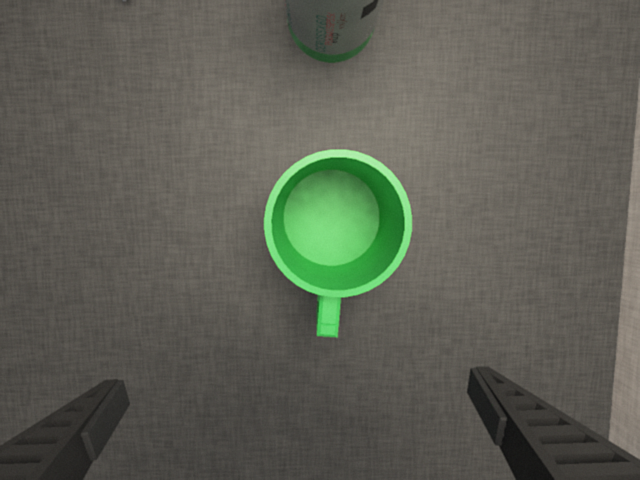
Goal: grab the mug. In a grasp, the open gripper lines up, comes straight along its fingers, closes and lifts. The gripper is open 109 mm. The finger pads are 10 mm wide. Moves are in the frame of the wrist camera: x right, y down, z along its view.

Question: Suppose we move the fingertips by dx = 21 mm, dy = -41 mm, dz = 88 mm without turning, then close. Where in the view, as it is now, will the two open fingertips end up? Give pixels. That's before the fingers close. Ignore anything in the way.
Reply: (248, 253) and (441, 247)

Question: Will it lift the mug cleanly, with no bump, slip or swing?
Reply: Yes.

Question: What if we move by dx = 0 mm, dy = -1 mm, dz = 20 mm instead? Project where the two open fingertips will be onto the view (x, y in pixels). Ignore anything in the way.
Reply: (156, 366) and (446, 356)

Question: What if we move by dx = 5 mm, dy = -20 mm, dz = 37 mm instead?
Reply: (187, 307) and (444, 298)

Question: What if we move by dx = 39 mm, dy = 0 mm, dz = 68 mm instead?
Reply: (276, 335) and (489, 327)

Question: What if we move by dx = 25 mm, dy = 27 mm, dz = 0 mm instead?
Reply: (206, 477) and (545, 464)

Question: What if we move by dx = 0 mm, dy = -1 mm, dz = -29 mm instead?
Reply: (62, 437) and (517, 420)

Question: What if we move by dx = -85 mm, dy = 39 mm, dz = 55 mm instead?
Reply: (11, 425) and (242, 417)

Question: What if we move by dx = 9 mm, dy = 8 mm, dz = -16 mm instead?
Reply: (129, 444) and (525, 430)
